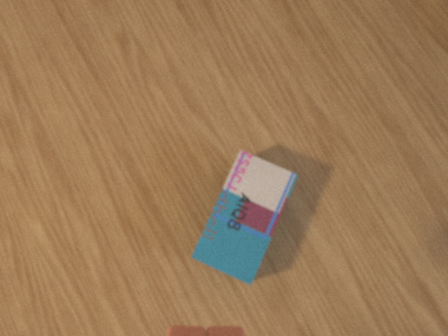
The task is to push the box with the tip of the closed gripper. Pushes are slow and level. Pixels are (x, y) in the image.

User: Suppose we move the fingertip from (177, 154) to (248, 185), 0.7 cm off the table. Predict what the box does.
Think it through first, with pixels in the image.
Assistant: In the image, it goes mostly right.
The center of mass is at (243, 218).
The push's line passes above the center of mass.
Pushing right, above the center of mass, turns it clockwise.
Answer: It slides, and turns clockwise by about 45° (seen from above).
